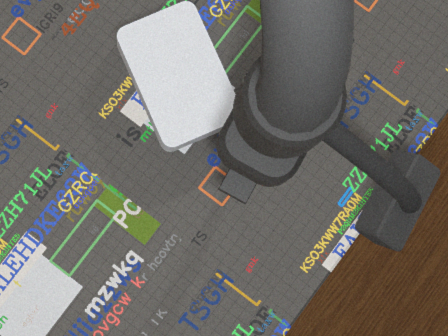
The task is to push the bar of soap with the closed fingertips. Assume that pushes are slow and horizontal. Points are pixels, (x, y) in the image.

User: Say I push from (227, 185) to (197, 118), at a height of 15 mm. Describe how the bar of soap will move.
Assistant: It slides along with almost no turn.
